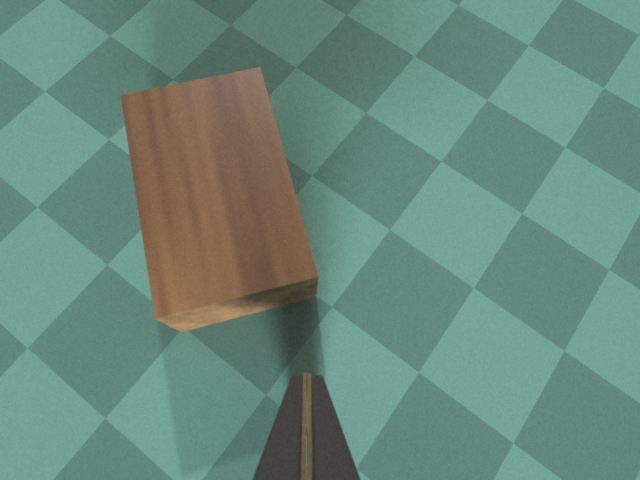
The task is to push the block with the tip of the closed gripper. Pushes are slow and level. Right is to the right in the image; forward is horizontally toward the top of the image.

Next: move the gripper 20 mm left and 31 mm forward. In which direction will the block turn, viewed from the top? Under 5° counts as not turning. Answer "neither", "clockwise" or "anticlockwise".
clockwise
